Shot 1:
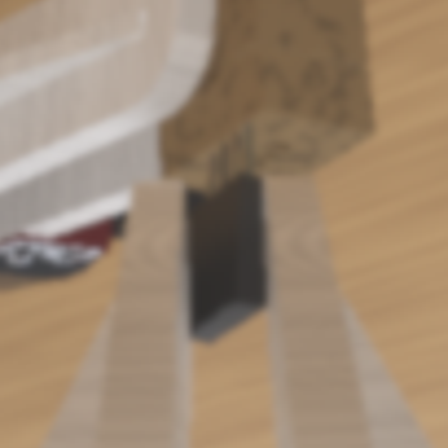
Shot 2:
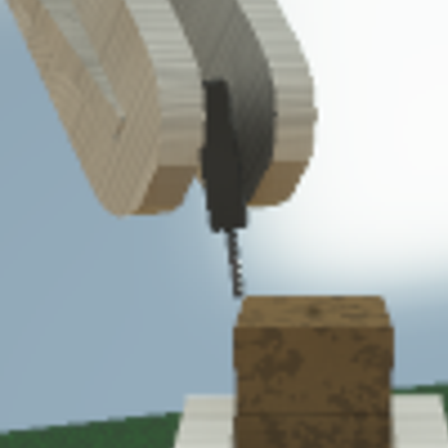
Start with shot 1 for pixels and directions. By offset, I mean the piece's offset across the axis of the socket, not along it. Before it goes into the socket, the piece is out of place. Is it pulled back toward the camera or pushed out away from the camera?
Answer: Pulled back
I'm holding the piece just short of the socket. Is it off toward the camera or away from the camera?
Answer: It's off toward the camera.
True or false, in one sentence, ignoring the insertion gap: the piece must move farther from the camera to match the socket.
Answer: True, it must move farther from the camera.
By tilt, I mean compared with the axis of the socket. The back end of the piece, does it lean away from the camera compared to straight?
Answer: No
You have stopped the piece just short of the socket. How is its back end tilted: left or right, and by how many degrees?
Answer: Left, 4°
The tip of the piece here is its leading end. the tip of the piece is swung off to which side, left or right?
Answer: right
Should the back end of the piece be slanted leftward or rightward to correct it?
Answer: It should be slanted rightward.
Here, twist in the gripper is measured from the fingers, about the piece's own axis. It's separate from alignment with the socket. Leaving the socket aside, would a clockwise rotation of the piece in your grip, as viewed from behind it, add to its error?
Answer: Yes
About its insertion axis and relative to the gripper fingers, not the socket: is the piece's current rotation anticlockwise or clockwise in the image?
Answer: clockwise
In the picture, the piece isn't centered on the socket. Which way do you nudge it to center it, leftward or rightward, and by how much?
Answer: Rightward, 3.7 mm
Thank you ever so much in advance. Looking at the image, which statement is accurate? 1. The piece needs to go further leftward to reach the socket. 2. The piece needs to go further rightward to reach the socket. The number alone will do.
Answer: 2
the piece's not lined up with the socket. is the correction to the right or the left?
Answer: to the right
